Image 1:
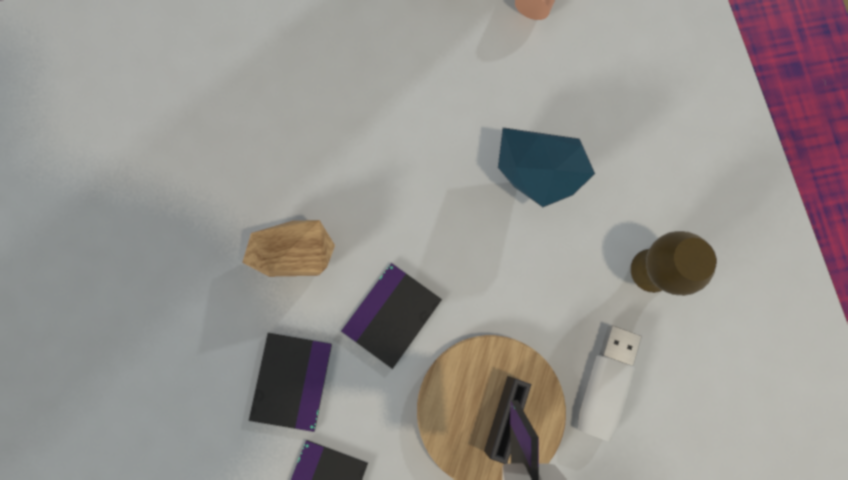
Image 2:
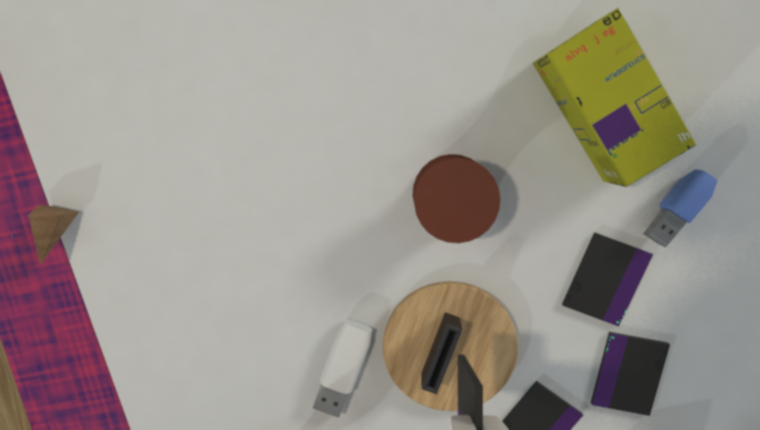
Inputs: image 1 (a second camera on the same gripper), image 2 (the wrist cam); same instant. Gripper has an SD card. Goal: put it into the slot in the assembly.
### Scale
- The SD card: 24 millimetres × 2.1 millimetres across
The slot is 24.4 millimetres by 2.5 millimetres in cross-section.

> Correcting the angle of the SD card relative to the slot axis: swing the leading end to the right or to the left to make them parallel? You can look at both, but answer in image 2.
right
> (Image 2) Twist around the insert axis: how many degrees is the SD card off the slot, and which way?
19°, counterclockwise
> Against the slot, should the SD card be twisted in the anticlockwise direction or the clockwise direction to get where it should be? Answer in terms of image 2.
clockwise
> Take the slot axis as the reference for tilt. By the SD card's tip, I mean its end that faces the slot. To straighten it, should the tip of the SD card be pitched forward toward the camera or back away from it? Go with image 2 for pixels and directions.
The tip should be pitched forward toward the camera.
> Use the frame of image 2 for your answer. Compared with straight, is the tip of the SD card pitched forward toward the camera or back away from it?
The tip is pitched back away from the camera.
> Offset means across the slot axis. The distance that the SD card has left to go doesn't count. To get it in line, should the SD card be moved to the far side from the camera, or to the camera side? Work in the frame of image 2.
To the far side from the camera, 1.1 mm.
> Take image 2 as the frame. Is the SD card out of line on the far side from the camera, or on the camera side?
On the camera side, 1.1 mm.
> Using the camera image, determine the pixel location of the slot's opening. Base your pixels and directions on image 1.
(511, 421)
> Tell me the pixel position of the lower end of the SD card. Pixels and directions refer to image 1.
(514, 441)
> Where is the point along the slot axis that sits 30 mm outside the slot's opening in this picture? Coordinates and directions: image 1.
(532, 436)
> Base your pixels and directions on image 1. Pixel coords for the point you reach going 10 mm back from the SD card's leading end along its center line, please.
(519, 454)
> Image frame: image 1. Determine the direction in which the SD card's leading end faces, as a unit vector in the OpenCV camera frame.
[0.00, 0.00, 1.00]
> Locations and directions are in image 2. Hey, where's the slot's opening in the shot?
(441, 360)
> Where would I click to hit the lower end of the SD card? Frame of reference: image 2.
(460, 390)
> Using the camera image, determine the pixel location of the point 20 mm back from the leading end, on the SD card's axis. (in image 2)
(471, 414)
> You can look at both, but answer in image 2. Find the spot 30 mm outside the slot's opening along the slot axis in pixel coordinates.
(447, 400)
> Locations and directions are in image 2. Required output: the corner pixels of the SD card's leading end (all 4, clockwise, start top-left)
(457, 354), (464, 354), (464, 427), (457, 427)
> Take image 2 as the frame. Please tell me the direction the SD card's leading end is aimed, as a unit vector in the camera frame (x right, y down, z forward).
[0.00, 0.00, 1.00]
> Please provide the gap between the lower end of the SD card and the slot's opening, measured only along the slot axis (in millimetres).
26.8 mm
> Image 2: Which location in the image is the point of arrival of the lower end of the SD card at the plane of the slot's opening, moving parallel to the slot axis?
(454, 355)
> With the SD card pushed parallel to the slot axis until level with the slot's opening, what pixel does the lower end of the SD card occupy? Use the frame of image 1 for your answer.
(497, 427)
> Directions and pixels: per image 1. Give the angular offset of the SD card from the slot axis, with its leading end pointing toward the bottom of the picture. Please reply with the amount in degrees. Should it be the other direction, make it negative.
-9
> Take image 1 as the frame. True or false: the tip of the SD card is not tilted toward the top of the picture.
False
